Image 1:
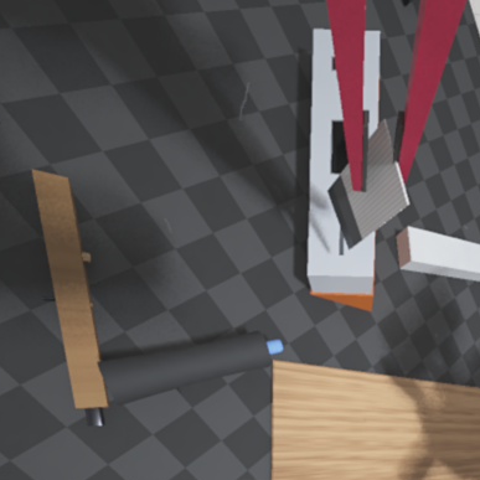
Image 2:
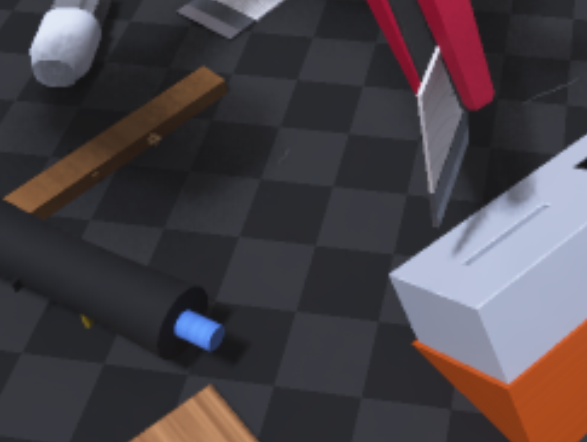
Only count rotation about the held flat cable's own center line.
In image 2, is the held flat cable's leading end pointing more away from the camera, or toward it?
away
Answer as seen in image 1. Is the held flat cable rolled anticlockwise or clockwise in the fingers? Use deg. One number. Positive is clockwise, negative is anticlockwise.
-28.7
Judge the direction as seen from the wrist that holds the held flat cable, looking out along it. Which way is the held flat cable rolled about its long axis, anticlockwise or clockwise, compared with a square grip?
anticlockwise
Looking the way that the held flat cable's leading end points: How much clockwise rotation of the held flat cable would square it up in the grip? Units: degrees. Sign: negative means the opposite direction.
28.7
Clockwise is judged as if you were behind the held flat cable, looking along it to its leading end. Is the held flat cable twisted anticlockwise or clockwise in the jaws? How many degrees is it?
anticlockwise, 28.7 degrees
